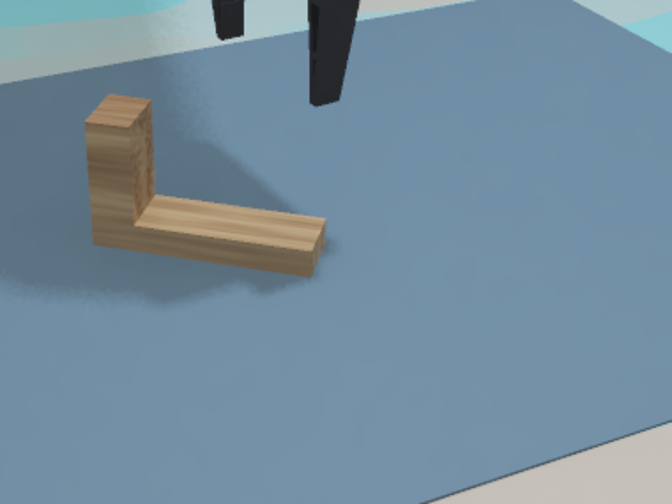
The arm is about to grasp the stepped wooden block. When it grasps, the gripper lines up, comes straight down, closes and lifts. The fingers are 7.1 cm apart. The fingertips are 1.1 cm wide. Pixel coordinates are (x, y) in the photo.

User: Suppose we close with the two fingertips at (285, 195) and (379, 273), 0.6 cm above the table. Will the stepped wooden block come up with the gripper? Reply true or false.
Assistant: false
